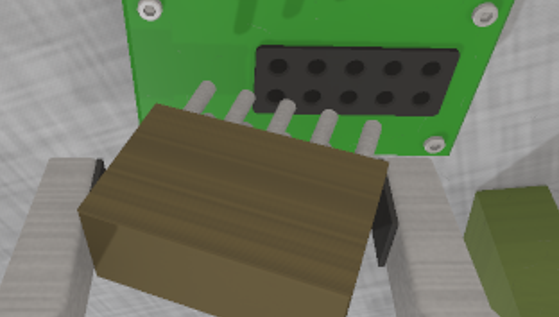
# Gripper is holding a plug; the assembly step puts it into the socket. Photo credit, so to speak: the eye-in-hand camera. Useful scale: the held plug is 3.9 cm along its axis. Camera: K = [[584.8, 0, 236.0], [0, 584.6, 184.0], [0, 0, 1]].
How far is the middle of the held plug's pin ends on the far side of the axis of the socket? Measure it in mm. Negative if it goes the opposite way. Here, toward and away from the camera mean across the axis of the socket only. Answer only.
-7
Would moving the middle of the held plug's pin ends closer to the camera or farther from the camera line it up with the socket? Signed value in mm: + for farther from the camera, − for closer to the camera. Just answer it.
7
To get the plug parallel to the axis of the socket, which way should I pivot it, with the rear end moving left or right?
right
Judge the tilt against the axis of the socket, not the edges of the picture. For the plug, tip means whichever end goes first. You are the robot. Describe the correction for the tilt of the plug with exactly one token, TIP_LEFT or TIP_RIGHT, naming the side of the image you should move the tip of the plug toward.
TIP_LEFT
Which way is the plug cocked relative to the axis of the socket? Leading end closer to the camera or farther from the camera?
farther
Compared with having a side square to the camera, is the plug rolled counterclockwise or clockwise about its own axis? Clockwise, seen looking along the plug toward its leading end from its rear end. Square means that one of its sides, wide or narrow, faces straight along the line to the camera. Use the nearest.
counterclockwise
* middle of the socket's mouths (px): (352, 84)
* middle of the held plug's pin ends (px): (286, 122)
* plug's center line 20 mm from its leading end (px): (251, 195)
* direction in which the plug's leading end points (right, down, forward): [0.35, -0.68, 0.64]
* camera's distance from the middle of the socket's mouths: 12.9 cm
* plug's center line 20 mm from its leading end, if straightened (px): (293, 203)
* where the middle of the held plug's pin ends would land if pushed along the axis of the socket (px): (282, 71)
